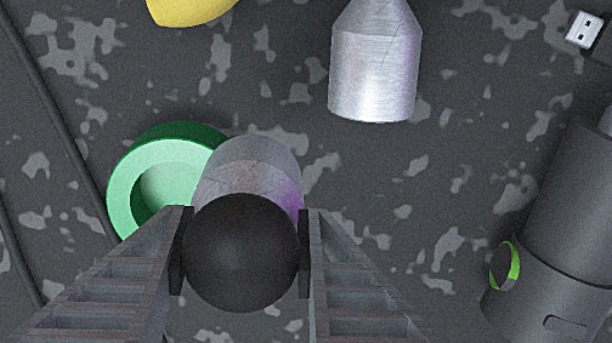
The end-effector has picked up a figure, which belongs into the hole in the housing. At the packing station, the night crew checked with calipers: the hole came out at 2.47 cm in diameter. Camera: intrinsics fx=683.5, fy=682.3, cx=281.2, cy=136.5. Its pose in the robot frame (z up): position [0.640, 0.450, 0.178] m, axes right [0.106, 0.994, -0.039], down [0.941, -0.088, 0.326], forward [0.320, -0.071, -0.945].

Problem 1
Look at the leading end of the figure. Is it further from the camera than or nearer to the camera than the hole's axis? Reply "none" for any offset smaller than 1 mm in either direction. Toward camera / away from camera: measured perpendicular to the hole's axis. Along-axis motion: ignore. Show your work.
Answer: Leading end at (252, 181), hole at (176, 205)
Gap along the axis ≈ 25.5 mm
Pushed straight in, it lands at (260, 143)
Its miss has a component of 85.2 px nearer to the camera
Scale that way ≈ 3.55 px/mm
Offset = 85.2 / 3.55 = 24.0 mm
Answer: Nearer
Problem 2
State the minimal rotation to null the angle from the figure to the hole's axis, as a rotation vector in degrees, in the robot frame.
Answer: [2, 5, 0]
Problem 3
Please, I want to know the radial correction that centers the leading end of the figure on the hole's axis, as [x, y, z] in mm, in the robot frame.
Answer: [15.2, -24.1, 0.0]
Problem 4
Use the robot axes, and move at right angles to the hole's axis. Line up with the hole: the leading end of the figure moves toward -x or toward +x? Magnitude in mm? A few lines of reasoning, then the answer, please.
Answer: Move to the right ≈ -15.4 mm, along [0.42, 0.91, 0.00]
Move further from the camera ≈ 24.0 mm, along [0.91, -0.42, 0.00]
x: -15.4 × 0.42 + 24.0 × 0.91 = 15.4 mm
Answer: +x, 15.4 mm
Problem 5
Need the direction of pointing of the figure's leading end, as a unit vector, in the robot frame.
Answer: [0.09, -0.04, -1.00]
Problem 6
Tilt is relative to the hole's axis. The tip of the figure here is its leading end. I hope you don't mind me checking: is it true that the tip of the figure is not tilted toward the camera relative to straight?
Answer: Yes
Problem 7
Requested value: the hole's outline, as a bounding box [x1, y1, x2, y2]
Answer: [129, 161, 222, 246]
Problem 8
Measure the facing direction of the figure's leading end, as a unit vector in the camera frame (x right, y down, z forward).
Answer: [0.00, -0.24, 0.97]
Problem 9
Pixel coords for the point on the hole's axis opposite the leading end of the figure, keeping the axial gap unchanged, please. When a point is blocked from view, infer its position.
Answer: (155, 251)
